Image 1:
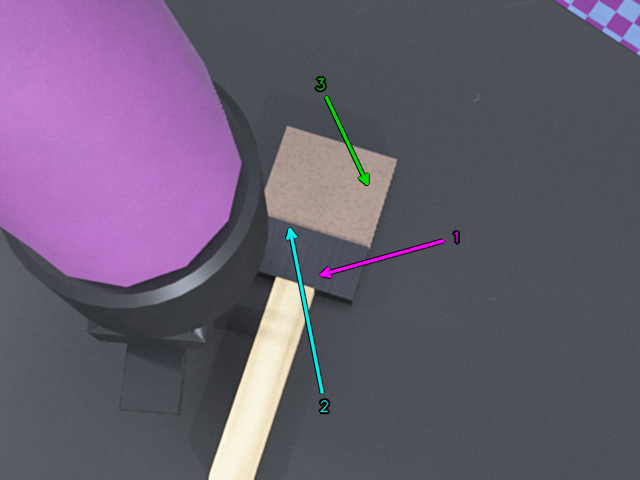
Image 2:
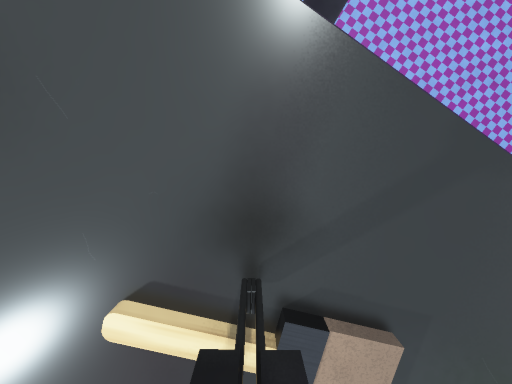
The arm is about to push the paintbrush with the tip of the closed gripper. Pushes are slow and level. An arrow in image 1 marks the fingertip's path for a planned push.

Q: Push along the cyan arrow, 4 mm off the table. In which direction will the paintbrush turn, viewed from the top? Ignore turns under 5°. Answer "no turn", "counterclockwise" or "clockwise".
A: no turn
